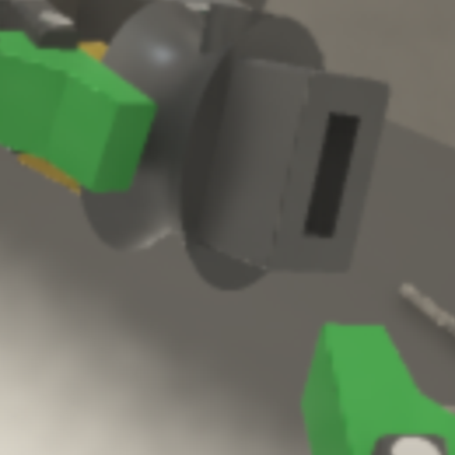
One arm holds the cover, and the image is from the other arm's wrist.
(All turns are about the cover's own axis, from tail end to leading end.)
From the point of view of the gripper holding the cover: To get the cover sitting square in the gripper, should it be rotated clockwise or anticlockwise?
Clockwise
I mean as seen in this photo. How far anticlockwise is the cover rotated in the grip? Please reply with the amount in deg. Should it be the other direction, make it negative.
-5.2
